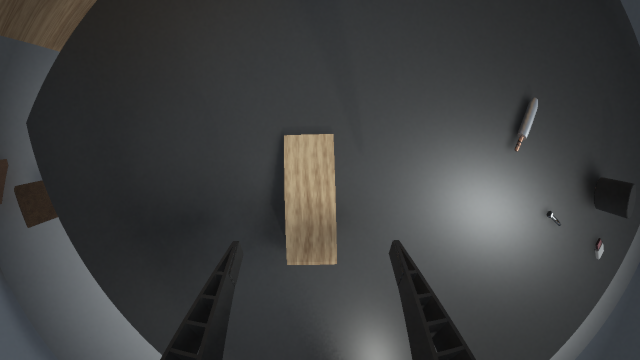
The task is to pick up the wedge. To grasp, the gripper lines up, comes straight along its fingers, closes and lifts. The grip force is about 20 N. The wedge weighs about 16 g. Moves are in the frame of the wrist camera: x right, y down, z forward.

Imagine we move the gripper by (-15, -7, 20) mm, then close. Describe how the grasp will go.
It's held firmly, and lifts cleanly.
